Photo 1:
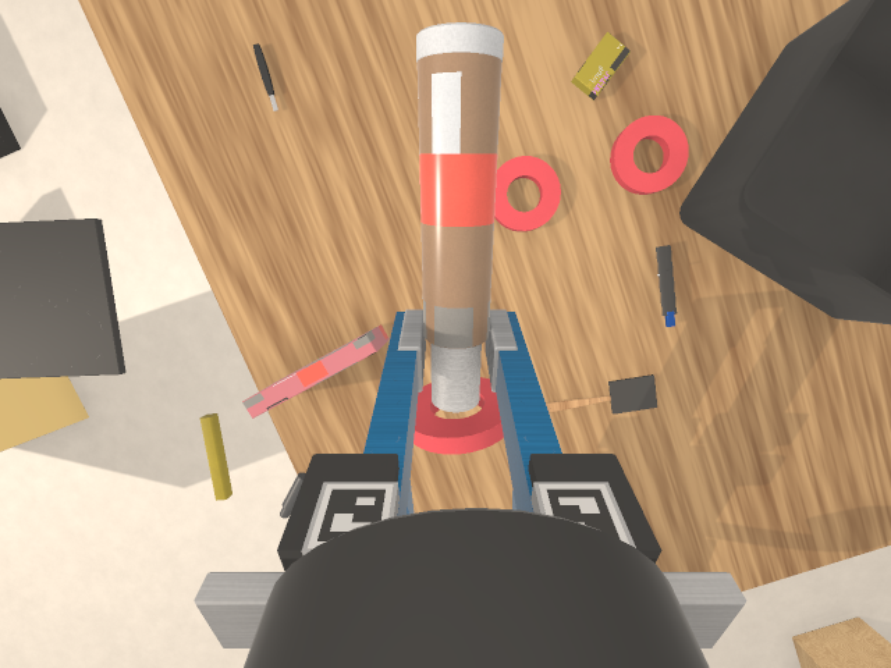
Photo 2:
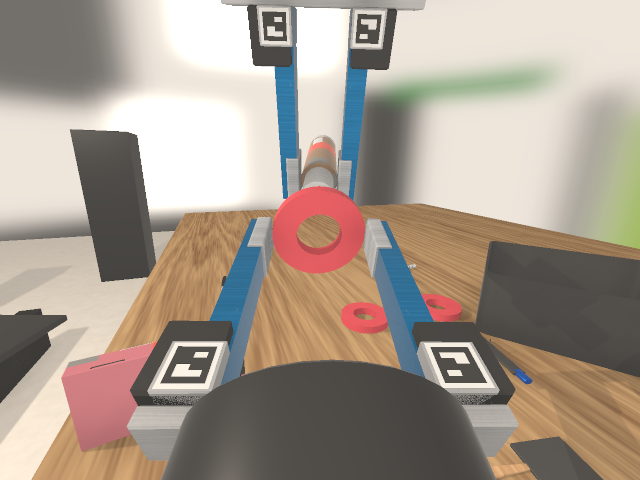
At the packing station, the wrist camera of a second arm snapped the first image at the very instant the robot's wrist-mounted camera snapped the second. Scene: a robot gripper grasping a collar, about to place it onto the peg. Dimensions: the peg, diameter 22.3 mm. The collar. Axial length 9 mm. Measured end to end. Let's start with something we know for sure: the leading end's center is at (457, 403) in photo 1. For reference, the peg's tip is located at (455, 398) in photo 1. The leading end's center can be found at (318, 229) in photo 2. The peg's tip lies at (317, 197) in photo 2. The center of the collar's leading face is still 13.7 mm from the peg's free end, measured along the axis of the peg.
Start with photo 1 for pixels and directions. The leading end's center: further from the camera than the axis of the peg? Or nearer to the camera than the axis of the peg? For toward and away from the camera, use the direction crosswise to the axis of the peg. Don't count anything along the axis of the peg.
further
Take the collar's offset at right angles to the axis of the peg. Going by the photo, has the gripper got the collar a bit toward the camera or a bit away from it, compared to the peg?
A bit away from the camera, 16.7 mm.
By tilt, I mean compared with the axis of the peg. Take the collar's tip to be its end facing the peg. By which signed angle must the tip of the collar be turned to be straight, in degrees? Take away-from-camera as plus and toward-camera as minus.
-2°
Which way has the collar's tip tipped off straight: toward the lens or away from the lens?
Away from the lens, by 2°.
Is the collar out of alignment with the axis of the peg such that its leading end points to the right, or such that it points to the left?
left
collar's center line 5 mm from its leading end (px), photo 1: (458, 411)
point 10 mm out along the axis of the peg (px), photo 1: (455, 416)
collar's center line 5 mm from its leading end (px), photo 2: (318, 232)
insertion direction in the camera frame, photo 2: [0.03, -0.51, 0.86]
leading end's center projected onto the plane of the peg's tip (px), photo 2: (318, 219)
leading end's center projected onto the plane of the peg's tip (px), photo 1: (457, 380)
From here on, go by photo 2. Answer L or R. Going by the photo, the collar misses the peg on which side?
R
